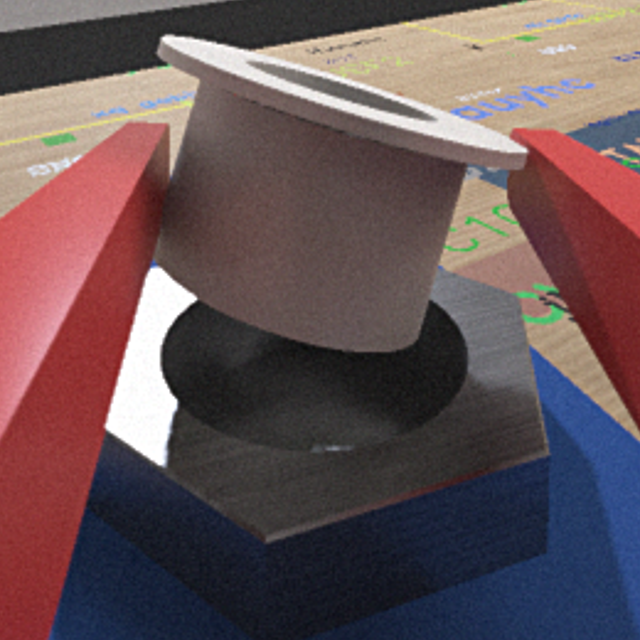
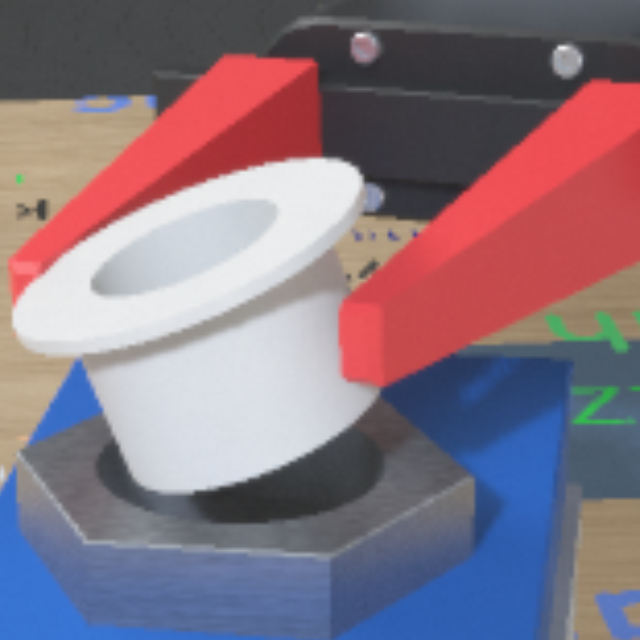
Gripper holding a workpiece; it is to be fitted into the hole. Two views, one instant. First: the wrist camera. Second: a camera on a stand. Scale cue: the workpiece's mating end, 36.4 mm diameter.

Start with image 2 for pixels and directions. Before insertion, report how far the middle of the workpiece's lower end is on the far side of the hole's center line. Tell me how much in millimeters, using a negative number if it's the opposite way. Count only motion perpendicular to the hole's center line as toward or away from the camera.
-3

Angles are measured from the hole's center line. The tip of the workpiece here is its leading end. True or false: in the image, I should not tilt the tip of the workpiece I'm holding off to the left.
False

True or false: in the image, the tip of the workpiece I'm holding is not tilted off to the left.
True
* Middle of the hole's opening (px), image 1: (312, 342)
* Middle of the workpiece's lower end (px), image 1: (284, 281)
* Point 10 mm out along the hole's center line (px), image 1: (310, 270)
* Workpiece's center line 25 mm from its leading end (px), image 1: (338, 98)
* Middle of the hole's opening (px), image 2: (240, 462)
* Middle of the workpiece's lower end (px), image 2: (255, 420)
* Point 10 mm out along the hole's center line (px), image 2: (240, 394)
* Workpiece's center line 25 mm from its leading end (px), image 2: (187, 255)
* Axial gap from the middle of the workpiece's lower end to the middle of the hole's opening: 8 mm
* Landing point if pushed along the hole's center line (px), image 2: (256, 472)
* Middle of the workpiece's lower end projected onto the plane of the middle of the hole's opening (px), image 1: (285, 334)

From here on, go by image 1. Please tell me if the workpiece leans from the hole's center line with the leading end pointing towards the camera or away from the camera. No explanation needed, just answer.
Towards

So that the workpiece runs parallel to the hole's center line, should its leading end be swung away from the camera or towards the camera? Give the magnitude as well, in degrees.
Away, 11 degrees
